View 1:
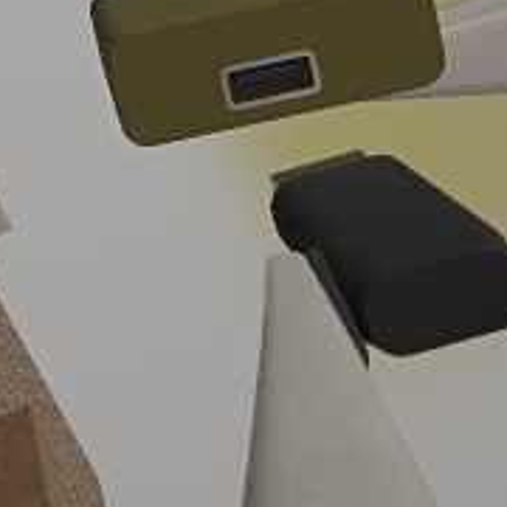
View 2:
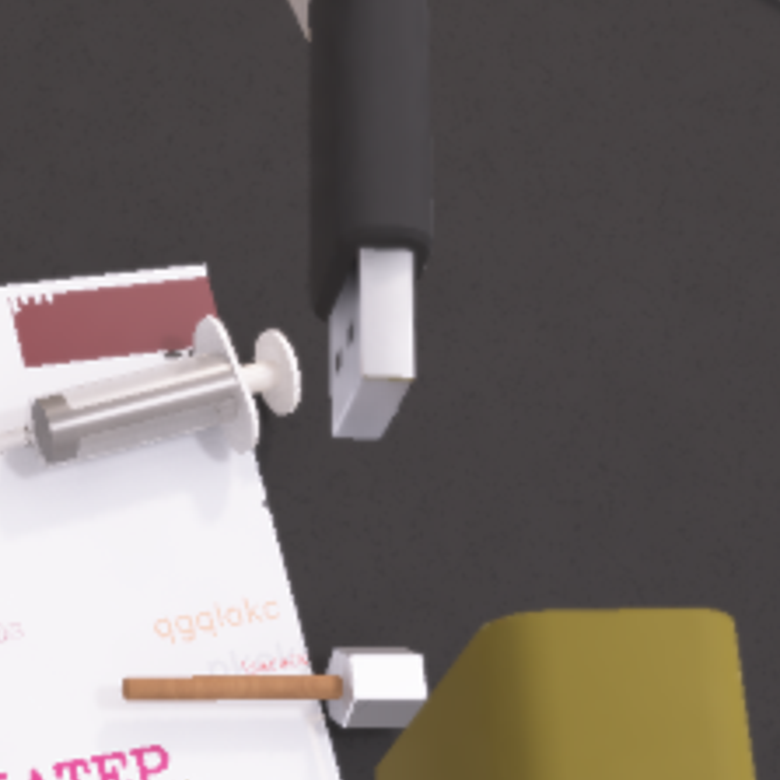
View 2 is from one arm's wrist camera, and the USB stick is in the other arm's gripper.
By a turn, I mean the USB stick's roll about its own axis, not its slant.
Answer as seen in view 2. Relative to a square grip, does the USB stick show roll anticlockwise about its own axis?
No
